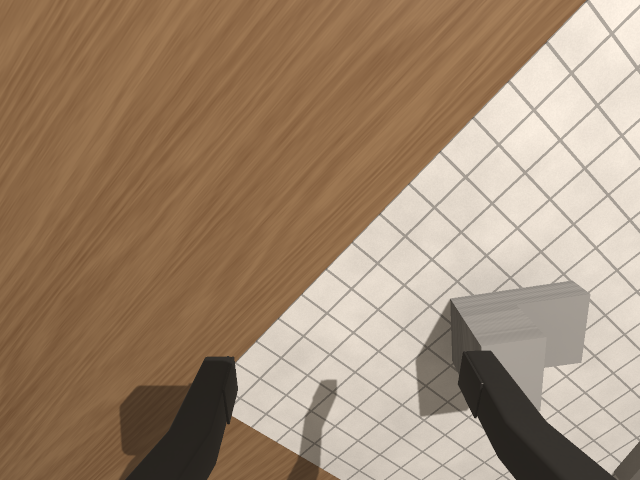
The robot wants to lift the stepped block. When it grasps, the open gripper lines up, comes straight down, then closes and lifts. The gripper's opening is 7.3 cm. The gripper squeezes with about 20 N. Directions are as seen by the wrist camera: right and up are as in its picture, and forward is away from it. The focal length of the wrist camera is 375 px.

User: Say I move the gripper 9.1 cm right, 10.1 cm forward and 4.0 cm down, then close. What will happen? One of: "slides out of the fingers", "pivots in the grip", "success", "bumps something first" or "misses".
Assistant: success

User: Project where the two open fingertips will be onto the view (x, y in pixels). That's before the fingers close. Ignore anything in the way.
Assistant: (427, 379) and (549, 376)

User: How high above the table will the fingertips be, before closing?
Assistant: 2.6 cm

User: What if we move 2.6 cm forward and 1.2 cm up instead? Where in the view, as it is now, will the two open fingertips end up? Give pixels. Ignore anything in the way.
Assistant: (250, 318) and (435, 314)

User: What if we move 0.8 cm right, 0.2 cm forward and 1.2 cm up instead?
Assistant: (262, 333) and (481, 328)

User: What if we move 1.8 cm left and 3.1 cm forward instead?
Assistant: (208, 346) and (387, 342)

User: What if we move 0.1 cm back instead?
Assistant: (235, 374) and (461, 369)

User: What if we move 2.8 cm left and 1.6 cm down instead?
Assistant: (150, 423) and (374, 417)
